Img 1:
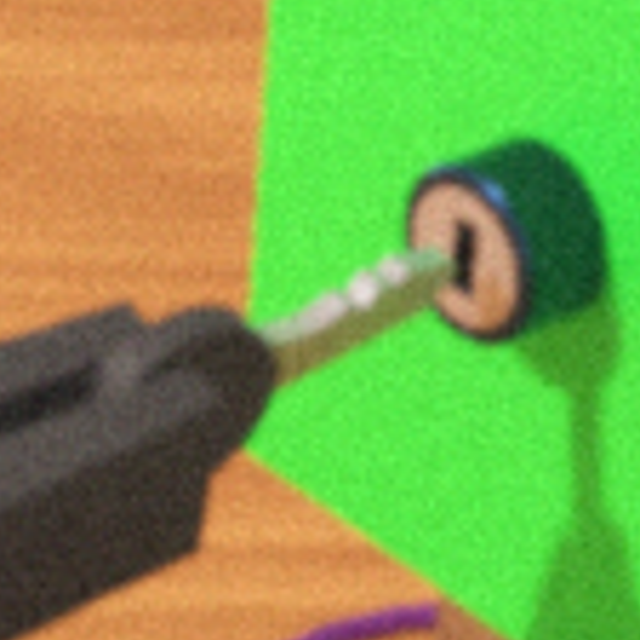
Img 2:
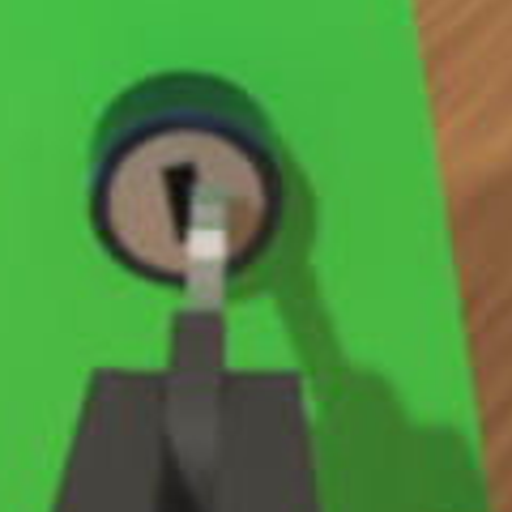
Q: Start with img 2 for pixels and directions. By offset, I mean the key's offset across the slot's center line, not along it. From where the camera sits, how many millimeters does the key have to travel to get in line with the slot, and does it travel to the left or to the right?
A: 2.1 mm, to the left
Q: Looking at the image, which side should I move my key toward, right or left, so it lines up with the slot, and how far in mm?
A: Left, 2.1 mm
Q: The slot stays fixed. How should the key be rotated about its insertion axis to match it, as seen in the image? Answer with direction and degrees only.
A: counterclockwise 9.5 degrees
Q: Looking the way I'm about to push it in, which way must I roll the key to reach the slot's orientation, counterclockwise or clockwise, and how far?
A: Counterclockwise, 9.5°.
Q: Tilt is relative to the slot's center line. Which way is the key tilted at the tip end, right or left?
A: Right
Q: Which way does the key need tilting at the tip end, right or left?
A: Left
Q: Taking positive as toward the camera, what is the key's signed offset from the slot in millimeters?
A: +3.0 mm
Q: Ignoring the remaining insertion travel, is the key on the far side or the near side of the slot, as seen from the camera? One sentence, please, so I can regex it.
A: It is on the near side.
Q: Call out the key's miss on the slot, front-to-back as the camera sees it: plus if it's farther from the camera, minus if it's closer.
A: -3.0 mm
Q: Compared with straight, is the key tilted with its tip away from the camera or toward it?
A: It's tilted with its tip toward the camera.
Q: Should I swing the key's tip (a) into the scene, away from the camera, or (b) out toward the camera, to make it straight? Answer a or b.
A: a
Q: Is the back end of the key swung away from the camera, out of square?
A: Yes
